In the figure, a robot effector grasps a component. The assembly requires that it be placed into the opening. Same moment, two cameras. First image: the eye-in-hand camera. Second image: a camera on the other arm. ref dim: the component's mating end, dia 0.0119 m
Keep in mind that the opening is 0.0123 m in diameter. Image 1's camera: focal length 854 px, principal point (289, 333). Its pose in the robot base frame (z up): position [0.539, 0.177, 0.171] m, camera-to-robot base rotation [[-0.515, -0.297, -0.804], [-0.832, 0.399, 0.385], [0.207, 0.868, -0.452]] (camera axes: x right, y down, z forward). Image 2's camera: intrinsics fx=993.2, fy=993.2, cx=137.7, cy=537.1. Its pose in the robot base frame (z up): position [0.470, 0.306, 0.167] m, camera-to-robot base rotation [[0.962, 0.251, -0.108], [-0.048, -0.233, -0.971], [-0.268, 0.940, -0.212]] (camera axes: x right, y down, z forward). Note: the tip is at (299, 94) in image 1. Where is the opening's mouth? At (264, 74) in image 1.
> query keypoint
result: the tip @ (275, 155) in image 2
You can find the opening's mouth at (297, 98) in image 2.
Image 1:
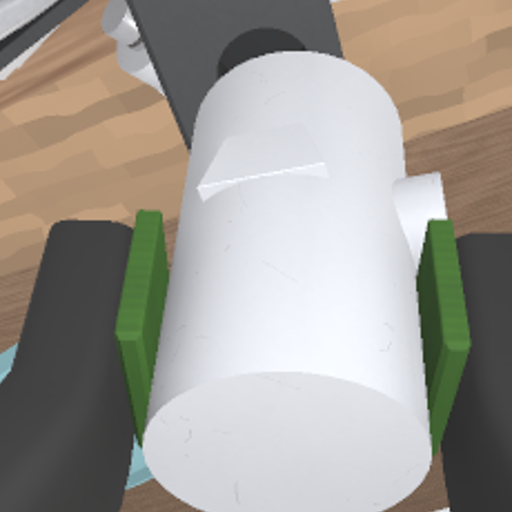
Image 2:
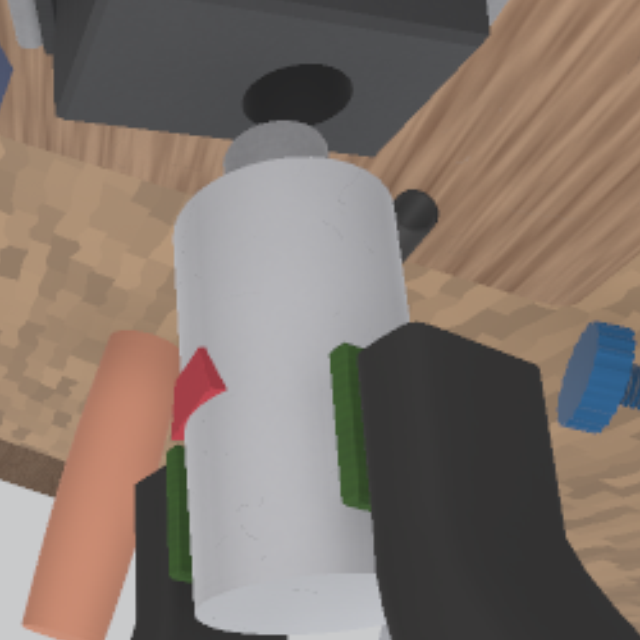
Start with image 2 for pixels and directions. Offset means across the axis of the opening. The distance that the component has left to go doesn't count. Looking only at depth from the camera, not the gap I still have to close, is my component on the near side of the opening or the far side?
It's on the far side.

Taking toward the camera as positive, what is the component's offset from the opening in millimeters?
-3 mm

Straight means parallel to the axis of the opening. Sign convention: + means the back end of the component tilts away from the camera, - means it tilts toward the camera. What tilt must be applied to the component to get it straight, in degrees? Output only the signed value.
+9
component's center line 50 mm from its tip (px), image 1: (287, 430)
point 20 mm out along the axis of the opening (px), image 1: (279, 161)
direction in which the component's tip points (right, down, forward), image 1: [0.03, -0.76, 0.65]
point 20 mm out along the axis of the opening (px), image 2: (310, 267)
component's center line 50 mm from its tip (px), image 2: (316, 578)
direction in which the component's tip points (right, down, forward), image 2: [-0.04, -0.95, 0.31]
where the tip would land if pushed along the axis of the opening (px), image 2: (272, 116)
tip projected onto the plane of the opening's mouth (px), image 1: (295, 75)
